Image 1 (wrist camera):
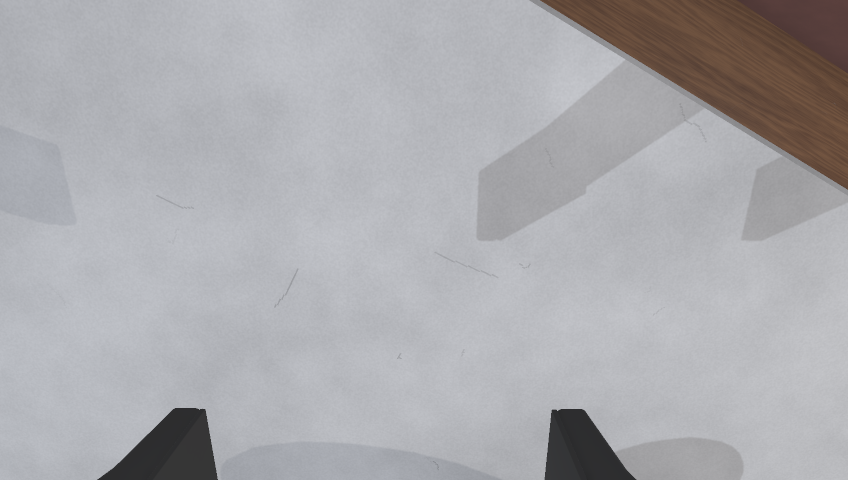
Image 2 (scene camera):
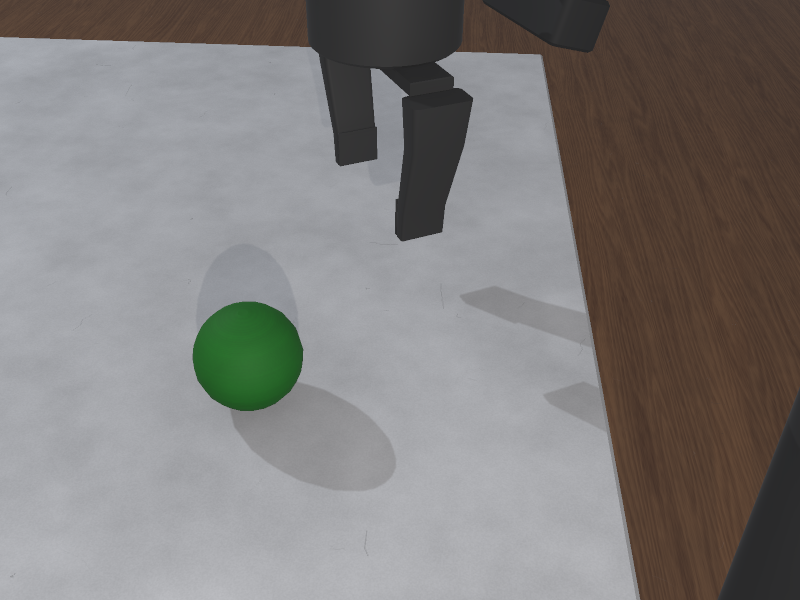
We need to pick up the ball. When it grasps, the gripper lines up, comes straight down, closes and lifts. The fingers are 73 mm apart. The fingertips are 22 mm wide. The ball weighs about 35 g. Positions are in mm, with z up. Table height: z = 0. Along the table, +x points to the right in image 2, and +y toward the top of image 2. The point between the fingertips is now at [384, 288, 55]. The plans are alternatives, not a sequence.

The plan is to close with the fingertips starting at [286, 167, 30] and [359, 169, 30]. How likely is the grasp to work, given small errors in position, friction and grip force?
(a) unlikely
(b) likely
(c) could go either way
a

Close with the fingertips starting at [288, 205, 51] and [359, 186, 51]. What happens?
The fingers miss it, and close on air.

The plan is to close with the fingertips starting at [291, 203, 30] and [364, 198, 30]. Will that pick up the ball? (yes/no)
yes
